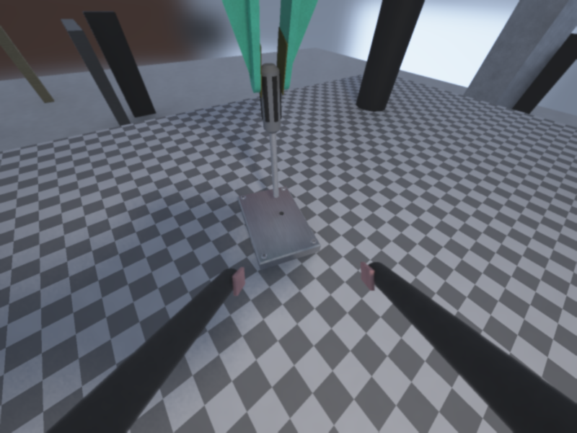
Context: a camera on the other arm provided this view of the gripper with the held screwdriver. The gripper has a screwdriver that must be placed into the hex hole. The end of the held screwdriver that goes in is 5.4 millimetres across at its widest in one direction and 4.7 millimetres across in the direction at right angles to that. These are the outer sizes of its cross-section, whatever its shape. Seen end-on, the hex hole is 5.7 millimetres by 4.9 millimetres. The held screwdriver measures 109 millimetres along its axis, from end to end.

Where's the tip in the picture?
(276, 196)

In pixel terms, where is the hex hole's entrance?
(281, 213)

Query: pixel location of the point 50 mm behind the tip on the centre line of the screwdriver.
(273, 151)

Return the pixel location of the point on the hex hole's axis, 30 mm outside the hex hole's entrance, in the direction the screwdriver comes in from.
(282, 190)

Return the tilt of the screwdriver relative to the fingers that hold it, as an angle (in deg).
20°

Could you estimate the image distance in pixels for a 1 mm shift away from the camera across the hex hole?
0.7

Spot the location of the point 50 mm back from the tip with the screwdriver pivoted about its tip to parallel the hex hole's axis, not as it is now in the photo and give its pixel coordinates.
(276, 151)

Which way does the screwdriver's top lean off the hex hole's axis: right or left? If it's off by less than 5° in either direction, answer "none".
none

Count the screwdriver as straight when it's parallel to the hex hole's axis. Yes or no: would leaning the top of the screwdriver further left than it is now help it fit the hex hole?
no

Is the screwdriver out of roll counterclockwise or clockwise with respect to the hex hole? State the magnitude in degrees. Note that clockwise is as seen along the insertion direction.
Unclear from this view: probably between 9° clockwise and 51° counterclockwise. I'd look again from closer, or from another side.

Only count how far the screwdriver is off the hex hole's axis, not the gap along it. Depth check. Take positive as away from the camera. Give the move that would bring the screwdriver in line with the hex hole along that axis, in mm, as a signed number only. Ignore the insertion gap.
-11.0

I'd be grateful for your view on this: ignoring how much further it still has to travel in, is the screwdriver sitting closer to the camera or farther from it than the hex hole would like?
farther

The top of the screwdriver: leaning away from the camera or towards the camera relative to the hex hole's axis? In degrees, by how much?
0°
